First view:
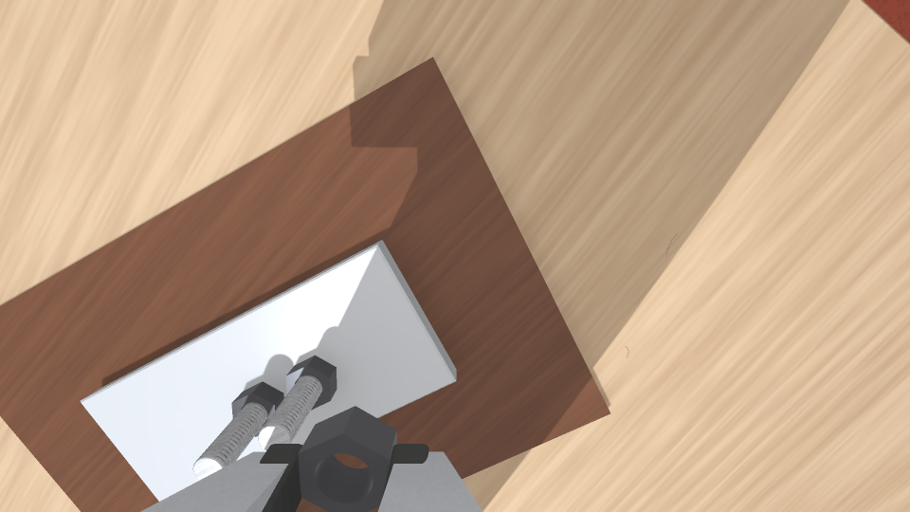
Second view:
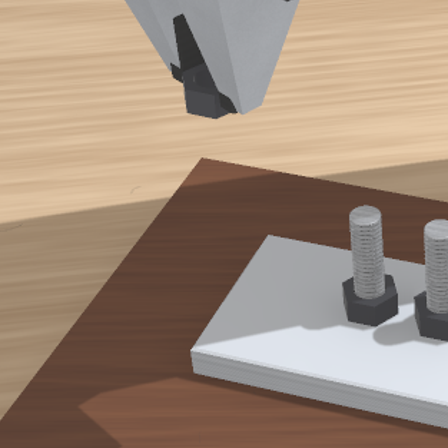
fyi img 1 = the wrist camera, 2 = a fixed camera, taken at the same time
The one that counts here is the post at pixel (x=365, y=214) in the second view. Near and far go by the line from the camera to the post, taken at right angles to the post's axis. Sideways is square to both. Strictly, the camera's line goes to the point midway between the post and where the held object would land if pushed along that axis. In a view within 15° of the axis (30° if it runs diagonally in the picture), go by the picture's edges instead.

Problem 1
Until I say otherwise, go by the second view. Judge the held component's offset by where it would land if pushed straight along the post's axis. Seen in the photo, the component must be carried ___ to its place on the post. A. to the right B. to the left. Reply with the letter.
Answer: A

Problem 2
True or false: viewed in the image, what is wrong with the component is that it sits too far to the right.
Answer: False

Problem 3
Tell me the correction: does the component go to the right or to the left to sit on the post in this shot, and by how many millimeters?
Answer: To the right, 41.8 millimeters

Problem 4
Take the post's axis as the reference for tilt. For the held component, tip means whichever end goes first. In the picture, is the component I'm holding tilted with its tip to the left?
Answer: Yes

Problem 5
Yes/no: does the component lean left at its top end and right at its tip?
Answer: no

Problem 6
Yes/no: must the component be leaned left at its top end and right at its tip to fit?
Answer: yes

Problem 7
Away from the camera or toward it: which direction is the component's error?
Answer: Away from the camera.

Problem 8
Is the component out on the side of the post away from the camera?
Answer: Yes
